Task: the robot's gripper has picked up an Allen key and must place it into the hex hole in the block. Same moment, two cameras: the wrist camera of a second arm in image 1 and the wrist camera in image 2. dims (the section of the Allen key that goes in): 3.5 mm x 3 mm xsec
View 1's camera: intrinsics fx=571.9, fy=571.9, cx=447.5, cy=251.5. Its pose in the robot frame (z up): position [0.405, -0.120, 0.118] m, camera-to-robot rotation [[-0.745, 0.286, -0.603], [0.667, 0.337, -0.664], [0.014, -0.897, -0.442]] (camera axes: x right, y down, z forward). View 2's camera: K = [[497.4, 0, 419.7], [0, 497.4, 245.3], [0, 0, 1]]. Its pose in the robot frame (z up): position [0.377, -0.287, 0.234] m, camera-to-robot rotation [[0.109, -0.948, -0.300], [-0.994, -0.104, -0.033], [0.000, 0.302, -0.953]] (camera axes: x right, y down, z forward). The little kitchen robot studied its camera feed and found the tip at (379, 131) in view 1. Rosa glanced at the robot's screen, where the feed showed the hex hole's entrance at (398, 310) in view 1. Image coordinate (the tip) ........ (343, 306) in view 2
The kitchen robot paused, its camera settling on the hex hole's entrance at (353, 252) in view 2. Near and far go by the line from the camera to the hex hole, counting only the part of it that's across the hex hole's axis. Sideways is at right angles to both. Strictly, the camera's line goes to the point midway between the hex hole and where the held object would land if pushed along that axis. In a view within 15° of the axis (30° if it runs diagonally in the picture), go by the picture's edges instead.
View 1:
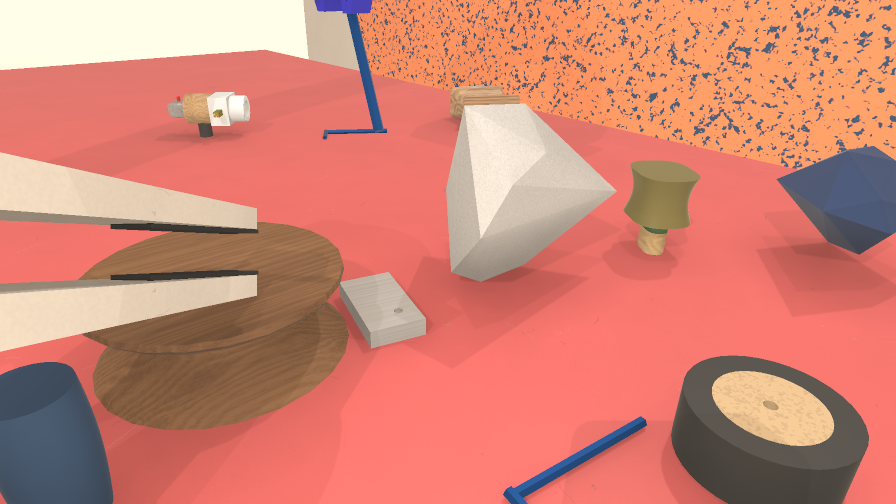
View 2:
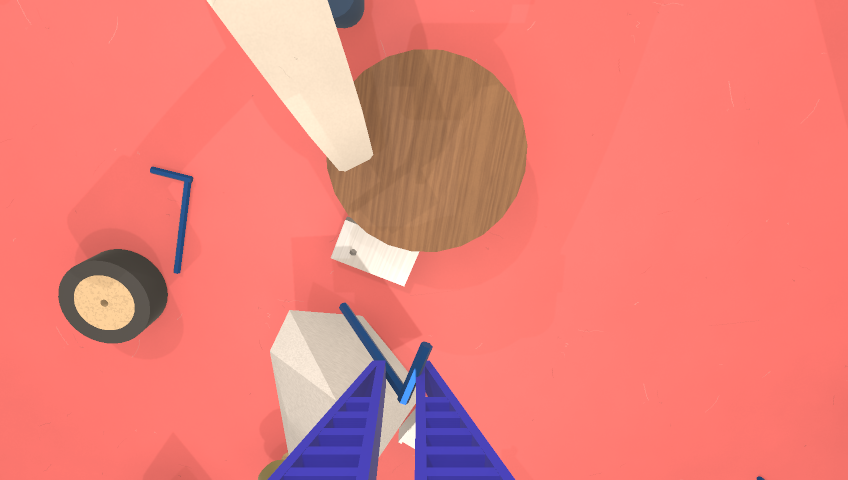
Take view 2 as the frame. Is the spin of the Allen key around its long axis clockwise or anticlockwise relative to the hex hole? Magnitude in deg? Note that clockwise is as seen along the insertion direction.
Hard to tell from this view: somewhere between 25° clockwise and 8° anticlockwise. I'd look again from closer, or from another side.
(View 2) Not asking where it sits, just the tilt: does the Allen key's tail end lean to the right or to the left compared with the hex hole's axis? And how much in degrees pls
right, 30°
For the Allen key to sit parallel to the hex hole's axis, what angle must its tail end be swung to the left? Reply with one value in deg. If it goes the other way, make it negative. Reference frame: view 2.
30
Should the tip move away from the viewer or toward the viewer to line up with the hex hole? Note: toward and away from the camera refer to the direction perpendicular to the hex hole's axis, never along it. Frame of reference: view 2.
away
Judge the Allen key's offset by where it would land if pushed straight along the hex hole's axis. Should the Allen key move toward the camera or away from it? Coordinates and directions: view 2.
away
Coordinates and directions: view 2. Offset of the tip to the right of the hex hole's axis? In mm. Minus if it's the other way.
4
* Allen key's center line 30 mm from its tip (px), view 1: (357, 39)
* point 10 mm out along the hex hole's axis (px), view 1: (397, 286)
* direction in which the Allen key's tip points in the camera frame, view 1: [0.23, 0.97, -0.02]
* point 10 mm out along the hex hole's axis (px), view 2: (350, 259)
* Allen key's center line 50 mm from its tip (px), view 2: (407, 399)
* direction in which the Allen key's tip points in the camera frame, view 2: [-0.47, -0.42, 0.77]
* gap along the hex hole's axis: 65 mm
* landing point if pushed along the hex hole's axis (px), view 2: (363, 249)
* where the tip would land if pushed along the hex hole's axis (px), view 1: (386, 307)
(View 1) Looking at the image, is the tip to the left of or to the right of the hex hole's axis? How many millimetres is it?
left, 4 mm
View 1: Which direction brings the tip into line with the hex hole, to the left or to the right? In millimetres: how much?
right, 4 mm
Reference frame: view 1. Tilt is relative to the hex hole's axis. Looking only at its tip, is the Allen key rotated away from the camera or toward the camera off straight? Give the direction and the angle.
Toward the camera, 28°
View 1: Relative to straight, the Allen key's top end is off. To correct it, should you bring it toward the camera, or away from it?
toward
